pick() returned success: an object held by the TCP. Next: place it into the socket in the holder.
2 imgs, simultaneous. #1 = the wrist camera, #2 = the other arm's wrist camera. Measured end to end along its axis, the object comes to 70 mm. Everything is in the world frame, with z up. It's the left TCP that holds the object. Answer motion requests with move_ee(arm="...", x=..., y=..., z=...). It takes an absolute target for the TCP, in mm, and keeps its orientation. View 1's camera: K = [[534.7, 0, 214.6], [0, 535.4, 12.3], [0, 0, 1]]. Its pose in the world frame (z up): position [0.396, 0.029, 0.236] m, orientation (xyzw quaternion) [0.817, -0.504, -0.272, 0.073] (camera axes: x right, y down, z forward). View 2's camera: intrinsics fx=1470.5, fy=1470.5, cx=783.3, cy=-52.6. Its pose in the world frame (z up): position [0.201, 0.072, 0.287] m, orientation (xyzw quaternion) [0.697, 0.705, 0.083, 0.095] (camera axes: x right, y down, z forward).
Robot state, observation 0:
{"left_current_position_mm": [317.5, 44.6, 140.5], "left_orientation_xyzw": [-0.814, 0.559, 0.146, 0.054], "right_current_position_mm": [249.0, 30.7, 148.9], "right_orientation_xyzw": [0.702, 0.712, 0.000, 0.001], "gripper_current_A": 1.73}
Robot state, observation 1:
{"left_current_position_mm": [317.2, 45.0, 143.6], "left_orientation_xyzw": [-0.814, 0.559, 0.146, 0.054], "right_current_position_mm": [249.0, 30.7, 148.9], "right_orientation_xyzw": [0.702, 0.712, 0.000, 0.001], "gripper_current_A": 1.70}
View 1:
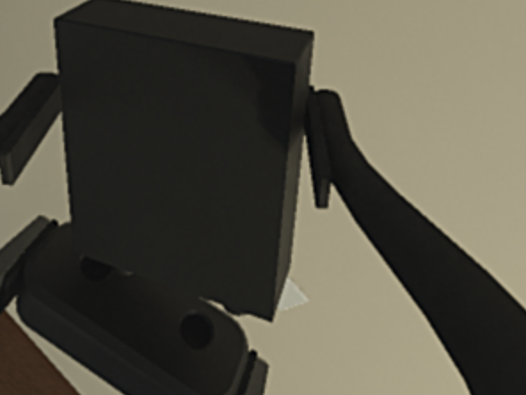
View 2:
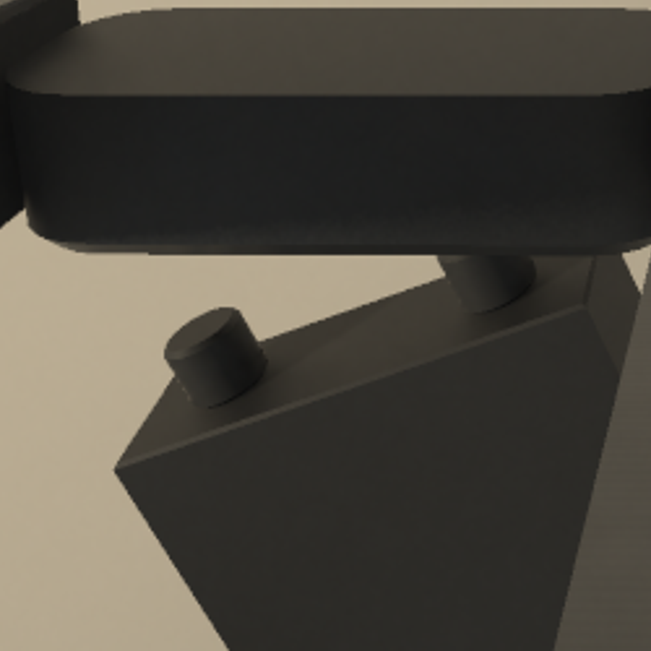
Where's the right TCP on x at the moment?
249.0 mm
